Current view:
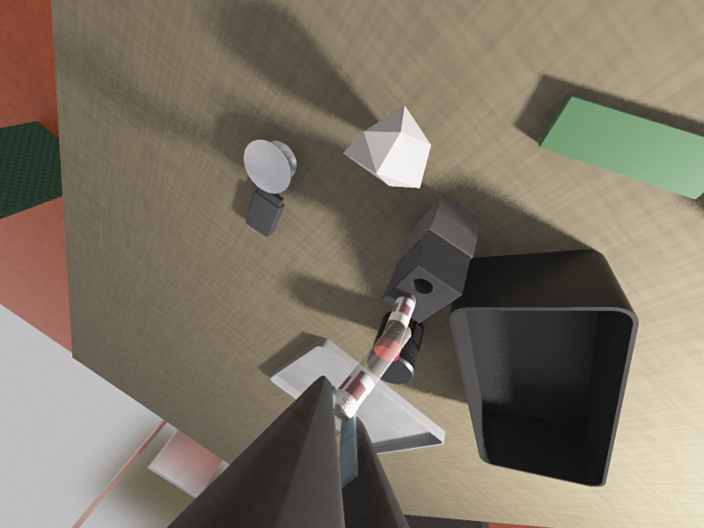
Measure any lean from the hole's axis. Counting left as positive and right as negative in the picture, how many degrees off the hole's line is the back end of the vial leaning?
13°
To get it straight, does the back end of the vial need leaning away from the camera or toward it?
Away from the camera
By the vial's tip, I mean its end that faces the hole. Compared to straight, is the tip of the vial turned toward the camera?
No
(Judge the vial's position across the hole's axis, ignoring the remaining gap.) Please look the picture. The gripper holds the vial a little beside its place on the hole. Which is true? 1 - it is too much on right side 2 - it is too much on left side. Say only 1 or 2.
2
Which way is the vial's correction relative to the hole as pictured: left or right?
Right
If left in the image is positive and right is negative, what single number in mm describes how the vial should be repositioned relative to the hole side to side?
-2.5 mm
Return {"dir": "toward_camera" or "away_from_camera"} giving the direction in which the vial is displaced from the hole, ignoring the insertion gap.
{"dir": "away_from_camera"}
